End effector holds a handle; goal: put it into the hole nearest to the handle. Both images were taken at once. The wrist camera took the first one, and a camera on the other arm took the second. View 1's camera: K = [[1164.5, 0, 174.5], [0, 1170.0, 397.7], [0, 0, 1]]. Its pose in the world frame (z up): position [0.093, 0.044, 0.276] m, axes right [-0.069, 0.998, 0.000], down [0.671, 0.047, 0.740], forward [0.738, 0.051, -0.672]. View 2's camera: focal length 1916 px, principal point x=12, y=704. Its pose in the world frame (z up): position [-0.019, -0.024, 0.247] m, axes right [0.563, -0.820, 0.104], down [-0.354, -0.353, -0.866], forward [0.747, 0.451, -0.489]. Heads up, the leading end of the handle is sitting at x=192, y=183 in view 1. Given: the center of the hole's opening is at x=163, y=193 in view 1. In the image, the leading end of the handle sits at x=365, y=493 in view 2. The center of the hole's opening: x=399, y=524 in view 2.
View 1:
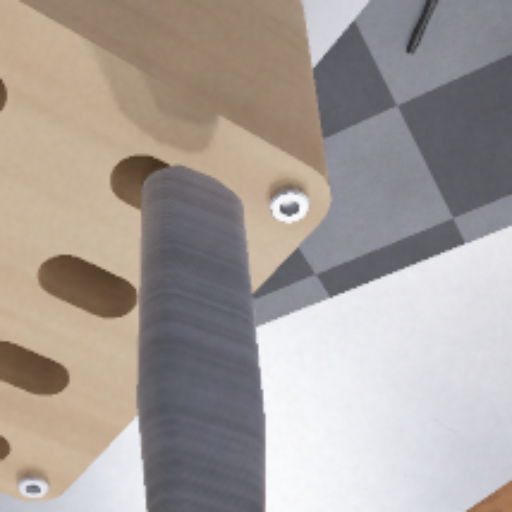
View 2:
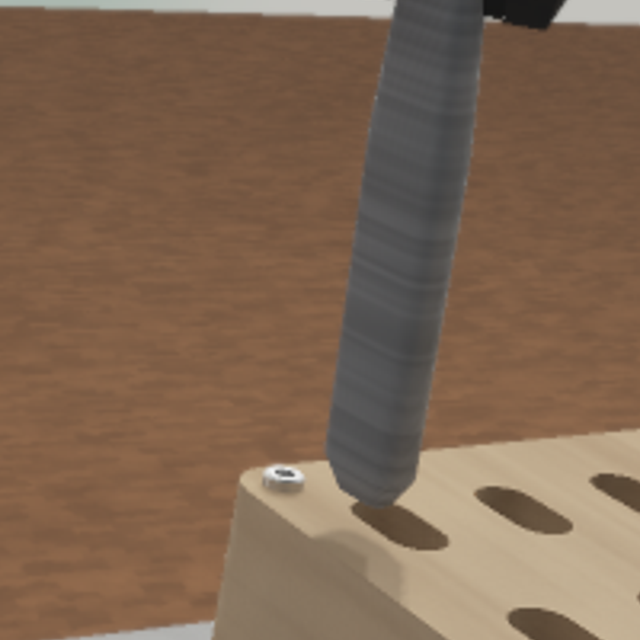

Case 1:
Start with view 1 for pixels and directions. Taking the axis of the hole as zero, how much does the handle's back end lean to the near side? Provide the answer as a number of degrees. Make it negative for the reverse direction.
8
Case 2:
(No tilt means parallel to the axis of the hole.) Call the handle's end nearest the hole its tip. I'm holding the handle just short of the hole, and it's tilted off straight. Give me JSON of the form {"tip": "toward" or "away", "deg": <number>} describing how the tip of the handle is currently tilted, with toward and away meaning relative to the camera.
{"tip": "away", "deg": 8}
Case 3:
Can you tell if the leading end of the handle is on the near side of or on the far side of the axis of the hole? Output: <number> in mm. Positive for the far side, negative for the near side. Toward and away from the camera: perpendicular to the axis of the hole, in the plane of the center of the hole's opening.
-4.8
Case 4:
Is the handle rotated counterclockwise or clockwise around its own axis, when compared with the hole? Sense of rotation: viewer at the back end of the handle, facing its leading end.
Counterclockwise
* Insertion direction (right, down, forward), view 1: [0.00, -0.74, 0.67]
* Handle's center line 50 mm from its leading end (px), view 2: x=432, y=57
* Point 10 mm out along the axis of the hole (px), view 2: x=417, y=445
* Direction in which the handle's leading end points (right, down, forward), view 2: [-0.03, 0.81, 0.58]
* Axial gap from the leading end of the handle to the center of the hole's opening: 4.5 mm
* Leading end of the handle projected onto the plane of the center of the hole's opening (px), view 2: x=357, y=528
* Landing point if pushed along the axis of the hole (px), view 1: x=191, y=161
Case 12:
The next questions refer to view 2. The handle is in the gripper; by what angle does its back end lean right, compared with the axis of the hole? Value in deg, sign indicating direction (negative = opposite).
-3
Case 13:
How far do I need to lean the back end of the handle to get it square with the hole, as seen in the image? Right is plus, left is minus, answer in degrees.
3°
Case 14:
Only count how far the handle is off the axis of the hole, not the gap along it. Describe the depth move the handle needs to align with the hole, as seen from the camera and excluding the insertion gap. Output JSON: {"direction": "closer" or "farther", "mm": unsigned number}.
{"direction": "farther", "mm": 3.7}
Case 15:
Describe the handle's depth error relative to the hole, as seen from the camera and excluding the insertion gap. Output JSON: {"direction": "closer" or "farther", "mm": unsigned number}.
{"direction": "closer", "mm": 3.7}
